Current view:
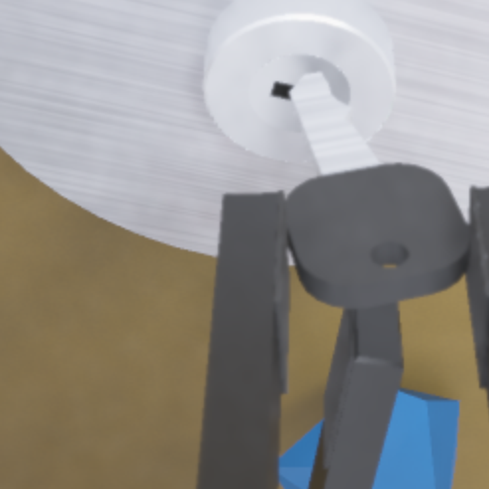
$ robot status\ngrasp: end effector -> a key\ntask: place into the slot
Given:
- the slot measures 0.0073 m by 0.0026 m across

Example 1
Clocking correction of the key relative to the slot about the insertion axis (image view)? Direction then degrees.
CW 18 deg
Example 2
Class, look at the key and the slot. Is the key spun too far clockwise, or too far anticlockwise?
anticlockwise
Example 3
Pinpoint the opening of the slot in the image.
(299, 94)
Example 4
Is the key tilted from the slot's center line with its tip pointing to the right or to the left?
left
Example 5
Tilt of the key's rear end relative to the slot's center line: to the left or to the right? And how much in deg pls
right, 13°
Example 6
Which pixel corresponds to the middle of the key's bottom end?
(313, 81)
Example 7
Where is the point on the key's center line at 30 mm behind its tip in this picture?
(376, 233)
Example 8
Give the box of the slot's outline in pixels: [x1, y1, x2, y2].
[269, 80, 330, 107]
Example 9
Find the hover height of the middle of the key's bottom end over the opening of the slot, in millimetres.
1.6 mm
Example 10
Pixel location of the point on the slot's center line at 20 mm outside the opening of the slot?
(298, 207)
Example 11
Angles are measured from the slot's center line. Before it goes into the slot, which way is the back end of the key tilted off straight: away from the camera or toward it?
The back end is tilted 7° toward the camera.
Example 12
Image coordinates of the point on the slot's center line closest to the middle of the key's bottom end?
(299, 102)
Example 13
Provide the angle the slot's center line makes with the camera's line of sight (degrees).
41°
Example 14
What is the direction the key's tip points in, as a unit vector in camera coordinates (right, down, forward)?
[-0.24, -0.65, 0.72]
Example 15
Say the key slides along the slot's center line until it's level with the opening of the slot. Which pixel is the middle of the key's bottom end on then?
(313, 72)
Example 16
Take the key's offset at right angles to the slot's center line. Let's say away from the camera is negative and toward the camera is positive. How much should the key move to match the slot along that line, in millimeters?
-3.5 mm
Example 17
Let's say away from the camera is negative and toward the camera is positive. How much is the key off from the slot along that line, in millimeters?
+3.5 mm
